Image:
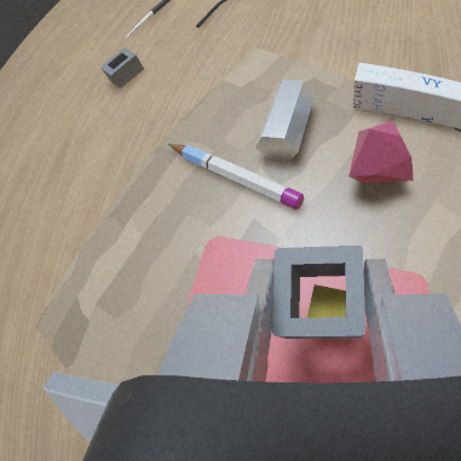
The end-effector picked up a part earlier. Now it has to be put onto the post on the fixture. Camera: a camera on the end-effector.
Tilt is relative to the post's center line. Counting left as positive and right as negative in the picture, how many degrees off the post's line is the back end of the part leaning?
3°
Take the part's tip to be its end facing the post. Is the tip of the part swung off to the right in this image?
Yes.
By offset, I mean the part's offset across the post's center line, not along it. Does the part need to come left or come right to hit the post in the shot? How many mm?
Right, 2 mm
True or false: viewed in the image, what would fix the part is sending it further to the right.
True
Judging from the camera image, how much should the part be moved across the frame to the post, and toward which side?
2 mm toward the right
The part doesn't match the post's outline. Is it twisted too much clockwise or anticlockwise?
anticlockwise
